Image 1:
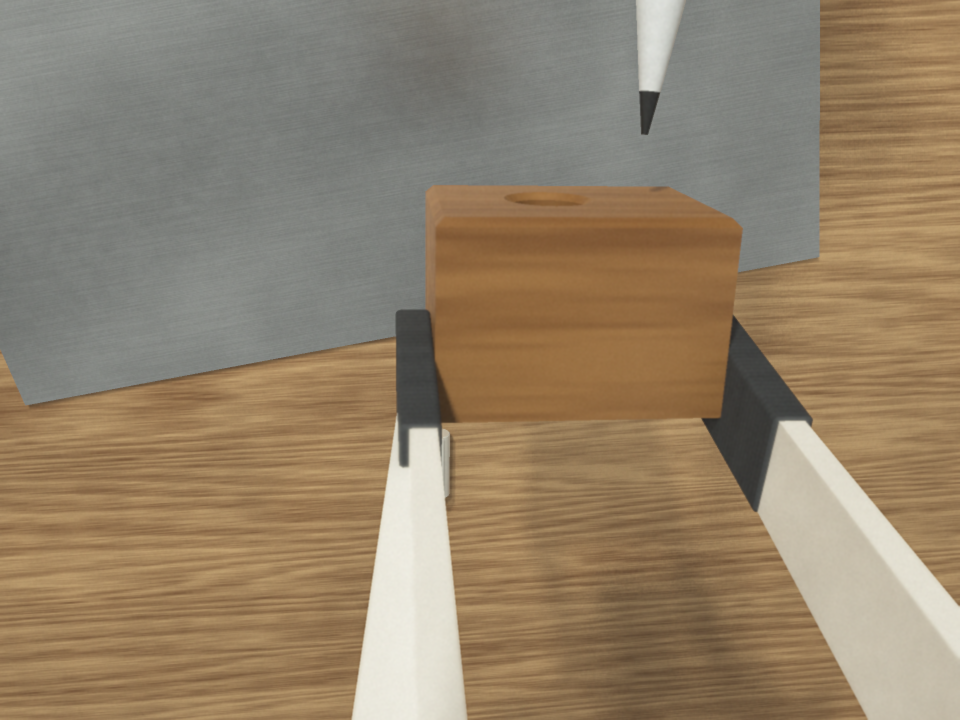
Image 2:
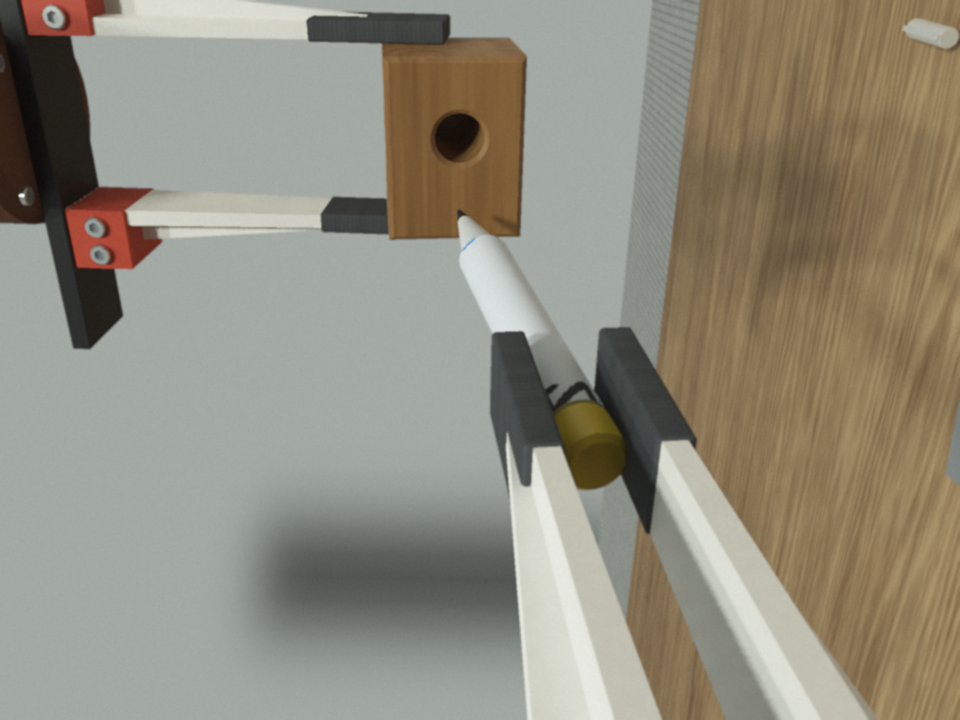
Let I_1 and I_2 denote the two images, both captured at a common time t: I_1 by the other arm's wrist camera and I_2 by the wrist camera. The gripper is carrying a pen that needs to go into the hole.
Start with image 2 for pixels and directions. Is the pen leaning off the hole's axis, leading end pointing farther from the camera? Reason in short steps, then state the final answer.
Leading end at (459, 211)
50 mm back along its center line: (513, 312)
If it were straight, that would be at (482, 295)
The difference has a component of 26.5 px farther from the camera
At about 4.75 px/mm, that's 26.5 / 4.75 = 5.6 mm
Its tail end leans asin(5.6 / 50) = 6° that way, so its leading end points closer to the camera
So: No

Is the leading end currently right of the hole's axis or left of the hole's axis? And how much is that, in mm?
Left, 5.4 mm

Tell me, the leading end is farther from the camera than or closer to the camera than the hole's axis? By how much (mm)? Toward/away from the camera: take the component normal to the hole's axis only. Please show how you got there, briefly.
Image 2: leading end at (459, 211), hole at (459, 139)
Image 1: leading end at (644, 134), hole at (548, 198)
Let g be the gap along the axis, d the offset away from image 2's camera, and s the offset to the right in image 2
s ≈ -5.4 mm
In image 2 it looks 15.6 mm out along the axis: 0.26 g + 0.97 d + 0.05 s = 15.6
In image 1 it looks 10.4 mm out along the axis: 0.99 g + 0.07 d + 0.14 s = 10.4
Solving: g = 10.3 mm, d = 13.6 mm
So: Farther, 13.6 mm

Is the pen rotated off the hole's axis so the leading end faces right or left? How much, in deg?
Left, 5 deg

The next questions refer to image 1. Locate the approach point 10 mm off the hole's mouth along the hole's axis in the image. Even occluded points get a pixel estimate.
(551, 134)

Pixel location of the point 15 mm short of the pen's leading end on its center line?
(656, 34)

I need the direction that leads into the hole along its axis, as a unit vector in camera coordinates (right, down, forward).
[-0.02, 0.94, 0.33]

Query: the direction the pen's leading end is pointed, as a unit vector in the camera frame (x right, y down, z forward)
[-0.09, 0.98, 0.20]

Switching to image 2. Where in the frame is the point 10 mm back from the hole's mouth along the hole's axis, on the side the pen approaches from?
(463, 150)

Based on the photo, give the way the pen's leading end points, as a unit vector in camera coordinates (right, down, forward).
[-0.23, -0.52, 0.82]

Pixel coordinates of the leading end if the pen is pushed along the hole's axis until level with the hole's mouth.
(455, 198)

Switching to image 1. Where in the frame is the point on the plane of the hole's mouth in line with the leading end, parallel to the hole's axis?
(639, 200)

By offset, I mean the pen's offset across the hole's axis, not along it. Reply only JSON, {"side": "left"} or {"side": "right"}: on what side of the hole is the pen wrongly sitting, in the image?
{"side": "right"}
